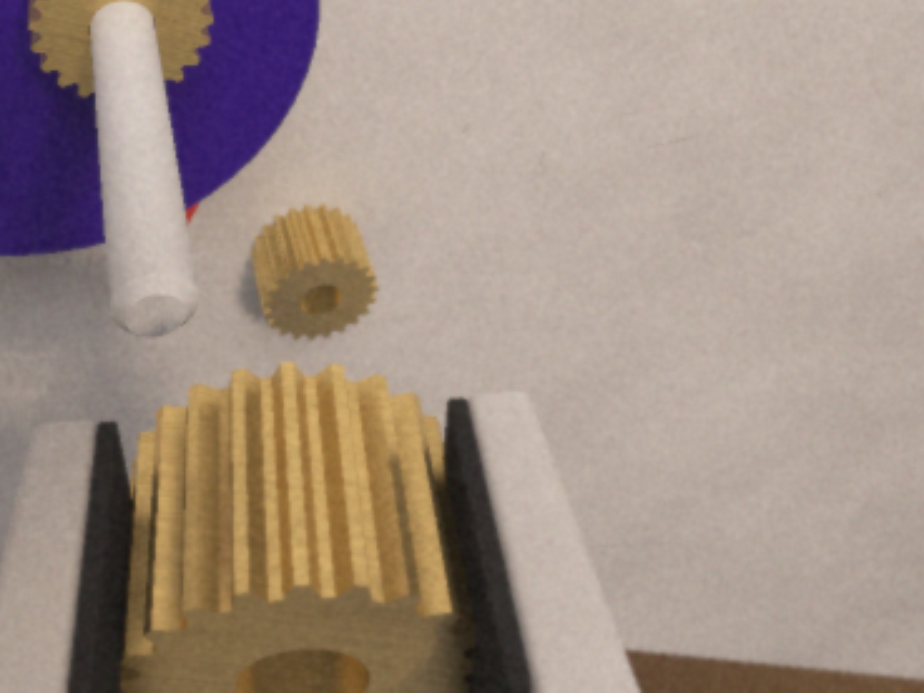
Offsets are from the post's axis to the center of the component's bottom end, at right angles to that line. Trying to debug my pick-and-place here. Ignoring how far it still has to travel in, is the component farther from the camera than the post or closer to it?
Closer
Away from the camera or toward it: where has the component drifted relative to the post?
Toward it
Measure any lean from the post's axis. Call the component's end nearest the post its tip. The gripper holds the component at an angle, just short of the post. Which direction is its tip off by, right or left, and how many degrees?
Right, 8.6 degrees
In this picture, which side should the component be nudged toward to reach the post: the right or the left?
It should be nudged toward the left.
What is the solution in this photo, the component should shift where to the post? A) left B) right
A
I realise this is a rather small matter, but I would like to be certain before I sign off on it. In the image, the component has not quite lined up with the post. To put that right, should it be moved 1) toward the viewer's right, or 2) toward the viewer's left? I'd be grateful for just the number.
2
